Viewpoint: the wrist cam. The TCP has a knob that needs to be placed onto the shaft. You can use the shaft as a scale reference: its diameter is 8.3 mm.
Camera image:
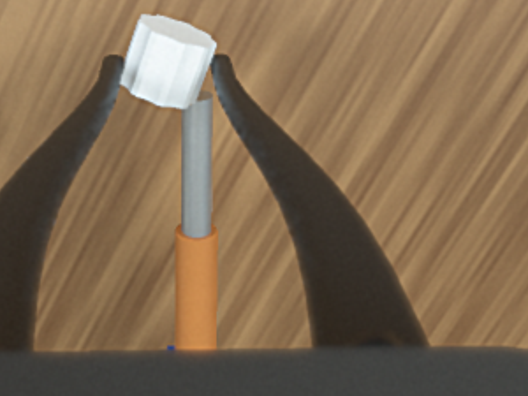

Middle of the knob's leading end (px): (156, 90)
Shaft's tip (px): (197, 95)
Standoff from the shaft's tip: 3.4 mm
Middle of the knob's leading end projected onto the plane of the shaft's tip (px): (156, 102)
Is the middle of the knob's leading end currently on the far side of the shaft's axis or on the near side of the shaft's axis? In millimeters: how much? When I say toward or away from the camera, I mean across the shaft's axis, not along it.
Near side, 5.3 mm
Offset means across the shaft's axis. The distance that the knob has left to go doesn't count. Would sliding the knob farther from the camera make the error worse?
No
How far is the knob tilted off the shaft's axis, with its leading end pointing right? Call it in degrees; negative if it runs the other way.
-19
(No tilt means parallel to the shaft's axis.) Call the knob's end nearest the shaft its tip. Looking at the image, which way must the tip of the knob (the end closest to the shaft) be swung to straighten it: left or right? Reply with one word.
right
